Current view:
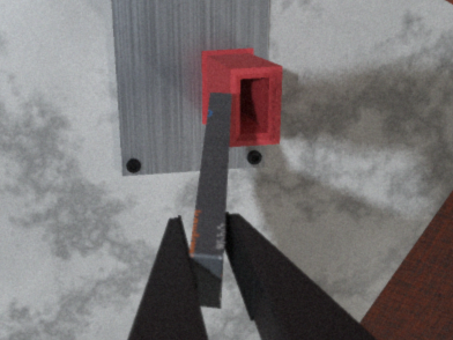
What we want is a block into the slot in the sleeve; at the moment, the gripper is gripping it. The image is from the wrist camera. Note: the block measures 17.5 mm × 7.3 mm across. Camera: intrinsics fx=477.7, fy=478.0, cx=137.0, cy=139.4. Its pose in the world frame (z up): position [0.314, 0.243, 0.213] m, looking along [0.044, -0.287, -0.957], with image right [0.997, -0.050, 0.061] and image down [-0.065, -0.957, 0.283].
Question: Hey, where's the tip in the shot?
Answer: x=220, y=114

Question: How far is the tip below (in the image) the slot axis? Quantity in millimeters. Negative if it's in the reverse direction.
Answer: 0.8

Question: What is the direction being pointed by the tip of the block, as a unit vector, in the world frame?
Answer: [0.26, 0.29, -0.92]

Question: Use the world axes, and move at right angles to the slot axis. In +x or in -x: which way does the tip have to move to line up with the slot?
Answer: +x

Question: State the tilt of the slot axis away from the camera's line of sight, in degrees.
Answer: 21°

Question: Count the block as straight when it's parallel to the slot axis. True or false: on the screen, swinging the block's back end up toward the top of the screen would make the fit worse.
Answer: False

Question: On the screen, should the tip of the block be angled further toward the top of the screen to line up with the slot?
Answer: No

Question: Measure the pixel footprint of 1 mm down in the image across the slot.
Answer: 2.7

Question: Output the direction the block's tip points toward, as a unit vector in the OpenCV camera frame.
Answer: [0.18, -0.56, 0.81]

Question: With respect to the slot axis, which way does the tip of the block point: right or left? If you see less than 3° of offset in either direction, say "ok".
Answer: Right

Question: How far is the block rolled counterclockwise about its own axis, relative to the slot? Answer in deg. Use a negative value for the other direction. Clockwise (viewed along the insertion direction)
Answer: 0

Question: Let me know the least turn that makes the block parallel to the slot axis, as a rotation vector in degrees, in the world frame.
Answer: [-17, 15, 0]

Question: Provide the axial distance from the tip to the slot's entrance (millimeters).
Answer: 6.4 mm

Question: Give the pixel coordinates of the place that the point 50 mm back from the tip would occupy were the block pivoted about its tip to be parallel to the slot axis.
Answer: x=265, y=161

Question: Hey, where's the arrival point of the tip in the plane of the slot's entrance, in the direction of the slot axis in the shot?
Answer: x=216, y=110

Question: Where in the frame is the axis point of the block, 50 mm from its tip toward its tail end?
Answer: x=211, y=211

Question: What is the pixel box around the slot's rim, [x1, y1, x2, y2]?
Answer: [241, 78, 271, 136]

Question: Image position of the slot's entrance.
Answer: x=255, y=107

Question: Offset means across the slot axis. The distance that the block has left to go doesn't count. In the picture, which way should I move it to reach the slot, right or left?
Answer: right

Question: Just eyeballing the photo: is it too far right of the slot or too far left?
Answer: It's too far left.
